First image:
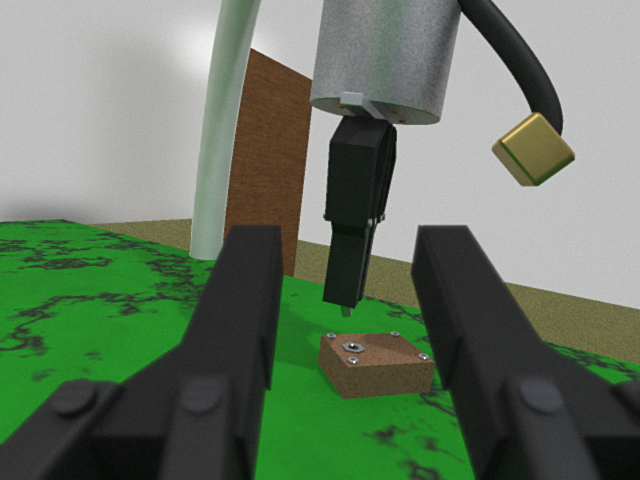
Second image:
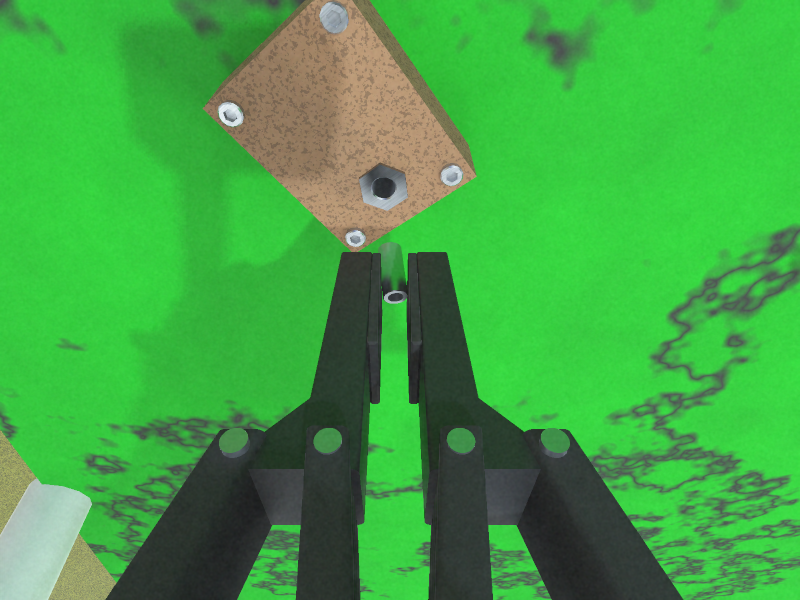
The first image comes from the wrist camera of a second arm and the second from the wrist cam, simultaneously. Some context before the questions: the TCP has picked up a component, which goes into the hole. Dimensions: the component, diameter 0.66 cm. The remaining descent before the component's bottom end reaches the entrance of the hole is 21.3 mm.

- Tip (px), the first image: (346,315)
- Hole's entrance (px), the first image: (353,347)
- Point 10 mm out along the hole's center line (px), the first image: (355,332)
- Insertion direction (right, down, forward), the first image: [-0.12, 0.98, 0.16]
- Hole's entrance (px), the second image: (383,188)
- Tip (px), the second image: (389,249)
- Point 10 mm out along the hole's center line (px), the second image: (383,206)
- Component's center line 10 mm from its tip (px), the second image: (393,279)
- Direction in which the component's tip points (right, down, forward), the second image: [-0.11, -0.84, 0.53]
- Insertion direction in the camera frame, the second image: [0.00, -0.69, 0.72]
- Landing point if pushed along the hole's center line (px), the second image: (390,208)
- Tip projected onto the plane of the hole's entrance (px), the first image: (342,345)
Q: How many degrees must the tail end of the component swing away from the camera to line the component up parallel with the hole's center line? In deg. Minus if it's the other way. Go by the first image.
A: +3
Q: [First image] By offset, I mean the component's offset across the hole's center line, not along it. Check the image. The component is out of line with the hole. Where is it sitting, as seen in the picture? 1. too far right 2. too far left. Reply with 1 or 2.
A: 2
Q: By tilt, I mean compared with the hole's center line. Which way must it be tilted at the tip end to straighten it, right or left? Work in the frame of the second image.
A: right
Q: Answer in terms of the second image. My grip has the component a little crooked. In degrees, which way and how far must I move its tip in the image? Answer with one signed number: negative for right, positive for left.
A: -6°
